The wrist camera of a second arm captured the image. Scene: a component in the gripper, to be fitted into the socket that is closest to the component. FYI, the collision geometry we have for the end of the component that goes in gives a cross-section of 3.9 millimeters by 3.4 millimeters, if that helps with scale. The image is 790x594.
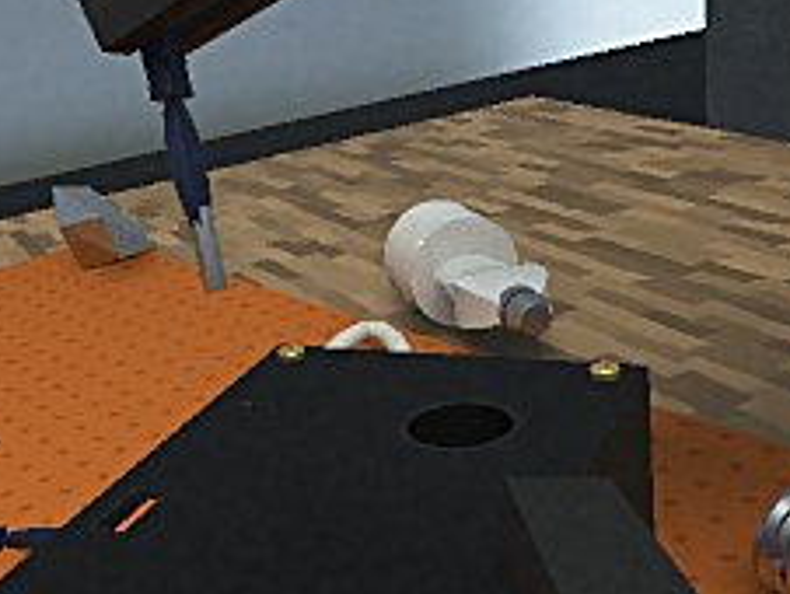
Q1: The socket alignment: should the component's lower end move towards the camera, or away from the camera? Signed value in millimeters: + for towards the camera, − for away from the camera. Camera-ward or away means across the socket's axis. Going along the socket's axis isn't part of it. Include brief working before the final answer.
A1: Tip at (216, 292), socket at (245, 407)
Gap along the axis ≈ 20.1 mm
Pushed straight in, it lands at (233, 406)
Its miss has a component of 2.9 px away from the camera
Scale that way ≈ 2.34 px/mm
Offset = 2.9 / 2.34 = 1.2 mm
=> 1.2
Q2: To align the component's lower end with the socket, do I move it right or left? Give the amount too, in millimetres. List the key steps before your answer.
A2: Tip at (216, 292), socket at (245, 407)
Gap along the axis ≈ 20.1 mm
Pushed straight in, it lands at (233, 406)
Its miss has a component of 12.0 px left
Scale that way ≈ 6.05 px/mm
Offset = 12.0 / 6.05 = 2.0 mm
=> 2.0 mm right
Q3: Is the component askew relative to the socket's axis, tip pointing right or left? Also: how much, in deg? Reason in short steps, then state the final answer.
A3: Tip at (216, 292)
30 mm back along its center line: (175, 111)
If it were straight, that would be at (190, 108)
The difference has a component of 15.1 px left
At about 6.33 px/mm, that's 15.1 / 6.33 = 2.4 mm
Its back end leans asin(2.4 / 30) = 5° that way, so its tip points right
=> 5° right
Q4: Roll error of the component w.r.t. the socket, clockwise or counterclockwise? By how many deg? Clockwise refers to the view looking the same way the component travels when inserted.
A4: Unclear from this view: somewhere between 12° clockwise and 55° counterclockwise. I'd look again from closer, or from another side.
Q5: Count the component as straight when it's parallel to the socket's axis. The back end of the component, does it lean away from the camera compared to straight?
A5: Yes
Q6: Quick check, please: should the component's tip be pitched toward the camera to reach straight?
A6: No
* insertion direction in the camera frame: [0.15, 0.94, 0.32]
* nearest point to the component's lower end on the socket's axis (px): (229, 292)
